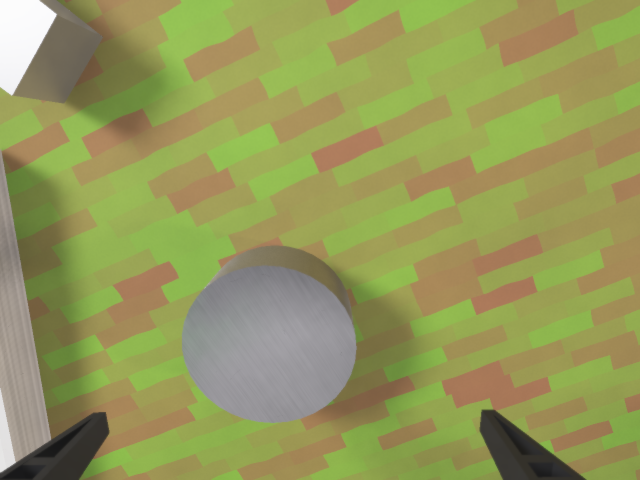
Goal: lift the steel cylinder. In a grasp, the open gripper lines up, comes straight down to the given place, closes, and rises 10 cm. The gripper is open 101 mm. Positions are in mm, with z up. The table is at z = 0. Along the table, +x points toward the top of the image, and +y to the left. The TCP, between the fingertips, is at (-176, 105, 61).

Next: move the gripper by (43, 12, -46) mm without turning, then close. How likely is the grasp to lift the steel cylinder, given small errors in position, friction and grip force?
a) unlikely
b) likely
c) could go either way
a
